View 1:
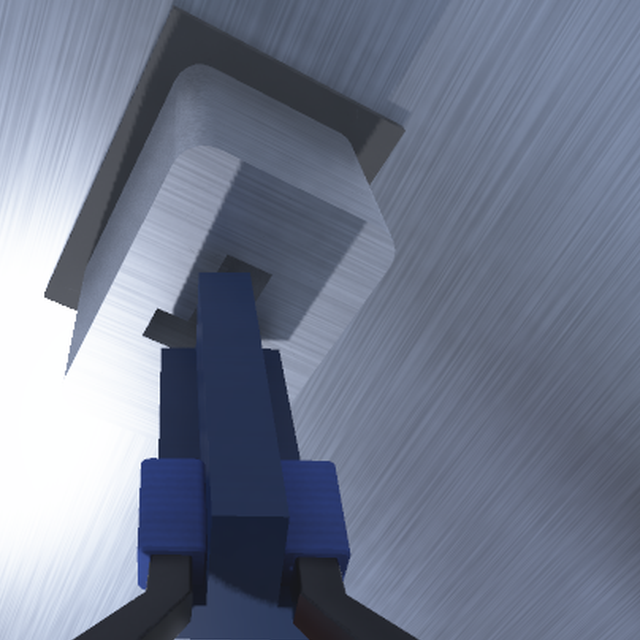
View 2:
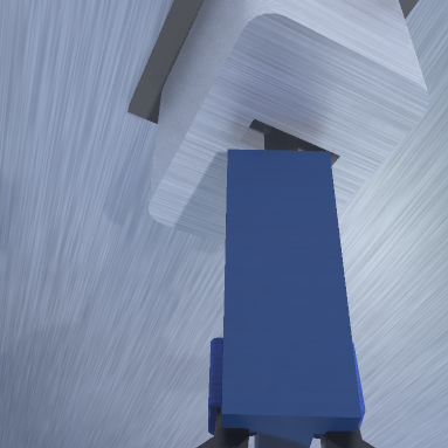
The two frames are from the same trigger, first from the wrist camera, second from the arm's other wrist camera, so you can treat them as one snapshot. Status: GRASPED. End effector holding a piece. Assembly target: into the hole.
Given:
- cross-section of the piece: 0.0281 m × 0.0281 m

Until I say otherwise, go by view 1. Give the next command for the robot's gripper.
Roll the piece 25° clockwise, as seen from its tail end. Then slide it straight in.
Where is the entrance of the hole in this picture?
(220, 312)
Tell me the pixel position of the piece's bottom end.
(221, 327)
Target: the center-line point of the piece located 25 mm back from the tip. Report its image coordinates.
(226, 386)
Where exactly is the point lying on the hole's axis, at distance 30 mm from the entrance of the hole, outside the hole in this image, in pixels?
(225, 385)
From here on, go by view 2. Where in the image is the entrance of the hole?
(273, 173)
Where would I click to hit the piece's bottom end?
(274, 188)
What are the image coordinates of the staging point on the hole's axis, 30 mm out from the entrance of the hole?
(277, 246)
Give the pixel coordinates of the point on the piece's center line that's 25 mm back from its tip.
(276, 252)
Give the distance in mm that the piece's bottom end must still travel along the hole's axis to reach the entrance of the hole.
6.6 mm
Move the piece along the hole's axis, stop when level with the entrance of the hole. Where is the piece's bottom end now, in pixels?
(273, 173)
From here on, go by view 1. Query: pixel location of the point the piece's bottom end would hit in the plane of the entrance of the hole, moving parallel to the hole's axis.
(220, 312)
